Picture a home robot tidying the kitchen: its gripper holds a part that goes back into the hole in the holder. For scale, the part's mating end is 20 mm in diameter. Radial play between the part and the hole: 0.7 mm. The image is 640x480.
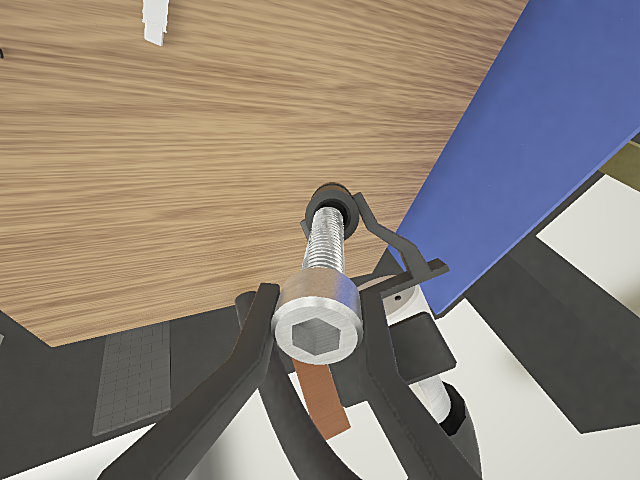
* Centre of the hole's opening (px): (332, 217)
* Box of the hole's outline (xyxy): [316, 201, 347, 232]
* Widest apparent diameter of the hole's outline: 32 px
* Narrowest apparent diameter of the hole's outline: 31 px
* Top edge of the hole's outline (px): (332, 201)
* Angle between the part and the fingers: 13°
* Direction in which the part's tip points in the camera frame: [0.07, -0.47, 0.88]
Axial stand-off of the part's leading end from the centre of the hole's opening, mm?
Can't tell exactly from nearly end-on: probably 0 to 15 mm. A look from the side would help.
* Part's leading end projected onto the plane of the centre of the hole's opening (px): (328, 219)
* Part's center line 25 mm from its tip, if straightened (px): (327, 228)
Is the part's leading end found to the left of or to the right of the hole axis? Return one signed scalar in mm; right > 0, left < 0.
-2
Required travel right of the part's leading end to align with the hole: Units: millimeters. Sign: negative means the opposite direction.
2
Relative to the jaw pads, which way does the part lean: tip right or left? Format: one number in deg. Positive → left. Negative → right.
-1
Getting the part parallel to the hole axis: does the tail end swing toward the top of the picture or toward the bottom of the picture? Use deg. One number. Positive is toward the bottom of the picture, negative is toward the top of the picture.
-13
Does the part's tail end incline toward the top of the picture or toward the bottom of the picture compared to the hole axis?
Down
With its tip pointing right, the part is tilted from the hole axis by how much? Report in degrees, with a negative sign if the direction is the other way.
1
